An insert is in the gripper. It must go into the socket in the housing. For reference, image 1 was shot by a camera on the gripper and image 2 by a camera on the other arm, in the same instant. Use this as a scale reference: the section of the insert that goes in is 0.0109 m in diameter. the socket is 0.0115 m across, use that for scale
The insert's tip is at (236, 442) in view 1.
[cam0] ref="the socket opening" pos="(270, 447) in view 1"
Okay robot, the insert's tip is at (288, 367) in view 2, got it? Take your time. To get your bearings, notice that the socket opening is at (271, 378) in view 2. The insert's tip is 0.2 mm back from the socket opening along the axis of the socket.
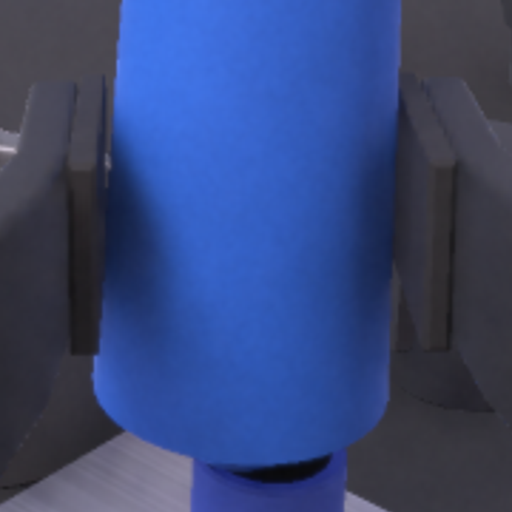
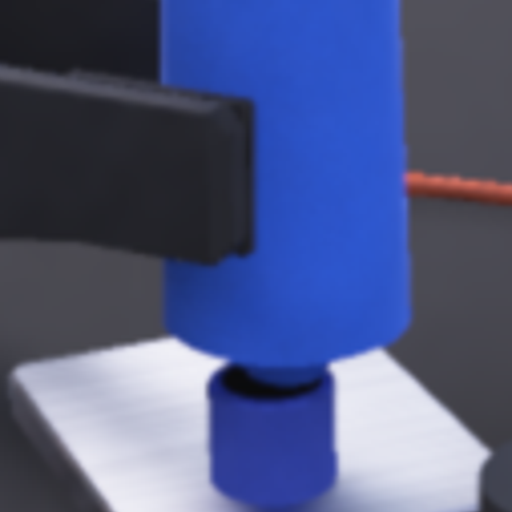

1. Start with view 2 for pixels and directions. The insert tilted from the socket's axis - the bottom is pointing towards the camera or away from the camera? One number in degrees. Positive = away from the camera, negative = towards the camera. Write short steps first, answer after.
If it were straight, the insert would be seen about 65° from end-on
It's seen about 65° from end-on
Its top leans 65 - 65 = 0°
=> 0
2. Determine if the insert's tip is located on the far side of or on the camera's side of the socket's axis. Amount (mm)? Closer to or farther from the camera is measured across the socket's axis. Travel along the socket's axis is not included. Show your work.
View 2: bottom at (288, 367), socket at (271, 378)
View 1: bottom at (236, 442), socket at (270, 447)
Let g be the gap along the axis, d the offset away from view 2's camera, and s the offset to the right in view 2
s ≈ 1.9 mm
In view 2 it looks 1.2 mm out along the axis: 0.91 g + 0.42 d = 1.2
In view 1 it looks -3.2 mm across the axis (right is positive): -0.83 d - 0.55 s = -3.2
Solving: g = 0.1 mm, d = 2.6 mm
=> 2.6 mm to the far side
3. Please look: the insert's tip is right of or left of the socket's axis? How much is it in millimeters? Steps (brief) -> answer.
Bottom at (288, 367), socket at (271, 378)
Gap along the axis ≈ 0.2 mm
Pushed straight in, it lands at (288, 368)
Its miss has a component of 16.8 px right
Scale that way ≈ 9.03 px/mm
Offset = 16.8 / 9.03 = 1.9 mm
=> 1.9 mm right
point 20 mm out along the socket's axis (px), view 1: (282, 248)
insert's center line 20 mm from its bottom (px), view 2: (284, 199)
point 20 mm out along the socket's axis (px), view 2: (267, 209)
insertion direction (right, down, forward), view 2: [-0.02, 0.89, 0.45]
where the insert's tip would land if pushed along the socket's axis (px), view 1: (236, 444)
